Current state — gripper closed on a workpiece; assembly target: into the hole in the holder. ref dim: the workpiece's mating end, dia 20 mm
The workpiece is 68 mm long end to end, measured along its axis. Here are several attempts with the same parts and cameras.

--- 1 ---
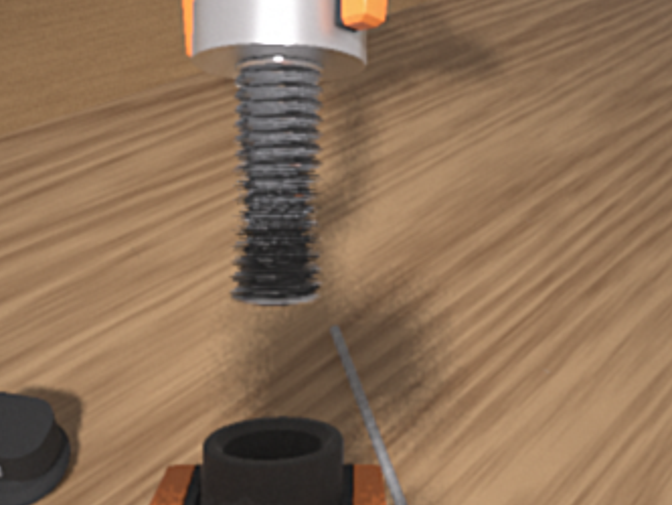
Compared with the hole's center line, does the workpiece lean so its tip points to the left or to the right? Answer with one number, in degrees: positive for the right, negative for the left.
0
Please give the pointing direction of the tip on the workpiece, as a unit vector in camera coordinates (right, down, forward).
[0.00, 0.99, -0.11]

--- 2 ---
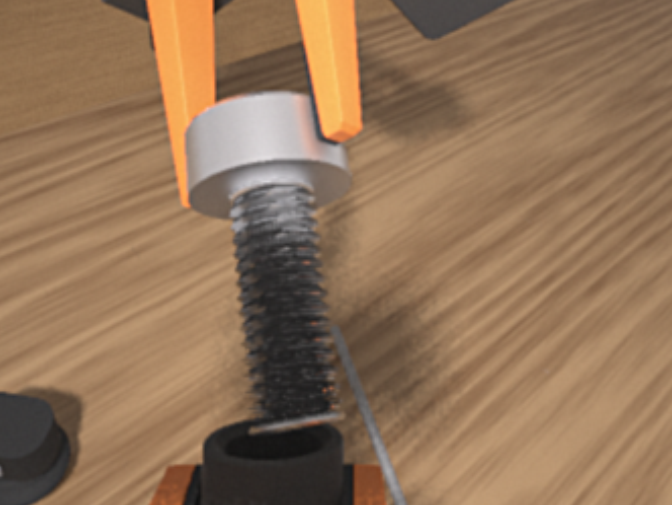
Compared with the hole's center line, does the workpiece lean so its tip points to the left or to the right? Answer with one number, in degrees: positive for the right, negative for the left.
8
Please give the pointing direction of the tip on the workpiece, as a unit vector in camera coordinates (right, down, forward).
[0.17, 0.90, -0.41]

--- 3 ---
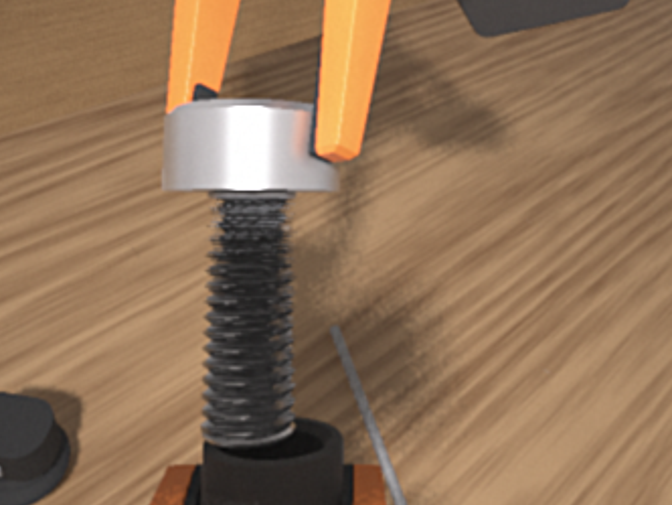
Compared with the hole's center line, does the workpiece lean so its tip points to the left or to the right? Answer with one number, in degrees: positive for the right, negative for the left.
0
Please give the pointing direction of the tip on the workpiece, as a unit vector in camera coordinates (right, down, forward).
[0.00, 0.99, -0.11]

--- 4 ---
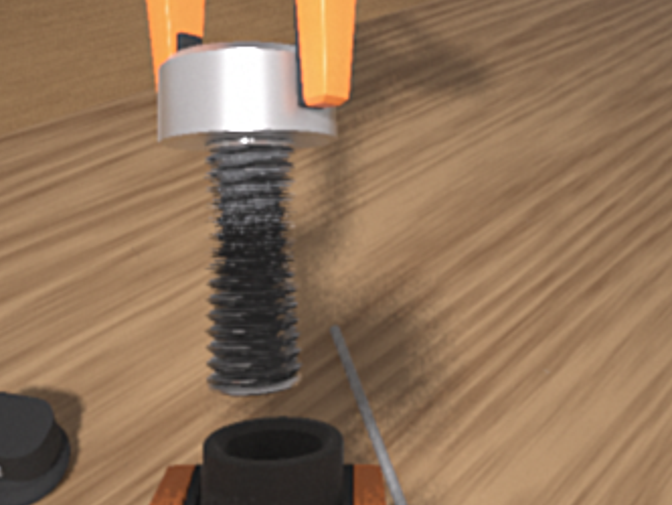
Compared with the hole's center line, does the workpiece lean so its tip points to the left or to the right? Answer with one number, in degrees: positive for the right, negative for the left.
2
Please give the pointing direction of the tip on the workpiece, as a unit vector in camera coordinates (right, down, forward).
[0.04, 0.99, -0.13]
